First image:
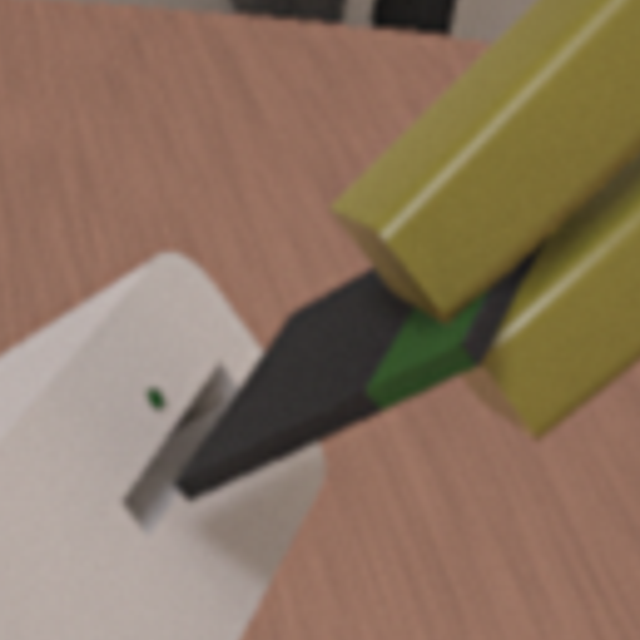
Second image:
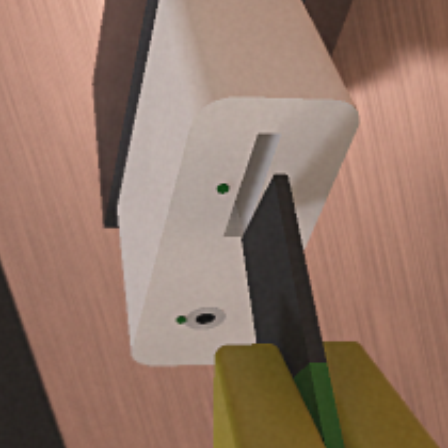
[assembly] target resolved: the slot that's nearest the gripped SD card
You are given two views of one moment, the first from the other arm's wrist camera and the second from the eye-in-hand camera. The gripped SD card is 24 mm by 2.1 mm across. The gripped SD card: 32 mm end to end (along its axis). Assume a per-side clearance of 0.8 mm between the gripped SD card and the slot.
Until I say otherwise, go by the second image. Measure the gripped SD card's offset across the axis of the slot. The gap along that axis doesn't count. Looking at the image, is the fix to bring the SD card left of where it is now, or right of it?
The fix is to bring it left.

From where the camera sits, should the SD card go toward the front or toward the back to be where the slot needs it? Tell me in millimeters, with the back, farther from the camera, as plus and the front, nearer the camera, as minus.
+2.2 mm

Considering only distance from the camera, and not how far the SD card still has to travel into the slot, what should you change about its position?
Move it farther from the camera

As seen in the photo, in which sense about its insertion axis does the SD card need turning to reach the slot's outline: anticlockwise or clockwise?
clockwise

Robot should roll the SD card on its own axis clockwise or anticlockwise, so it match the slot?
clockwise

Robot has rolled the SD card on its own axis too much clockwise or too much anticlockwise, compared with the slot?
anticlockwise

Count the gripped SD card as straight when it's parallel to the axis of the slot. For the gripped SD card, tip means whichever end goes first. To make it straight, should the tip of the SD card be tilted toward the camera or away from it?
The tip should be tilted 12° away from the camera.

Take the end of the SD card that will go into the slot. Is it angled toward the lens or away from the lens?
Toward the lens

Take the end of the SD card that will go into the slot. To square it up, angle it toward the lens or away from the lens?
Away from the lens

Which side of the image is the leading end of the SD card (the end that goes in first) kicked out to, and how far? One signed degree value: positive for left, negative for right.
-7°
